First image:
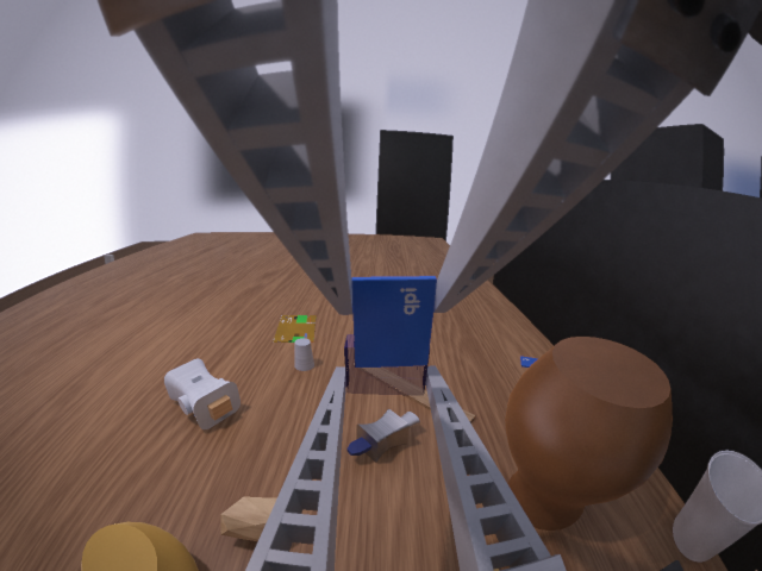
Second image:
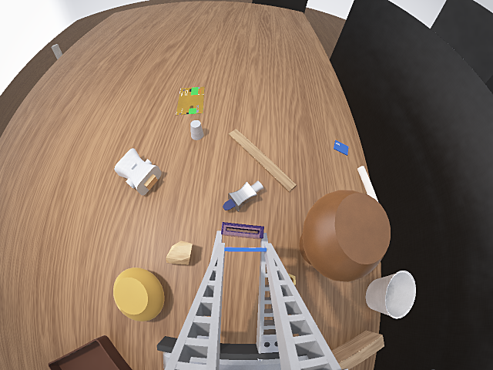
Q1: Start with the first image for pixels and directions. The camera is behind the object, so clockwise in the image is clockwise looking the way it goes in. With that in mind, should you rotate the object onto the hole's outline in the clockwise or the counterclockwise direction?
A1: Rotate it in the clockwise direction.

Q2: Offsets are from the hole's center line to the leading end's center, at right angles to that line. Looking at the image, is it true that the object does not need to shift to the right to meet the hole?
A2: Yes

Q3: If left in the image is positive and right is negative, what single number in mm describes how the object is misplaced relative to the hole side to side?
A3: -1.8 mm

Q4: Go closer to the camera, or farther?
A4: Farther.
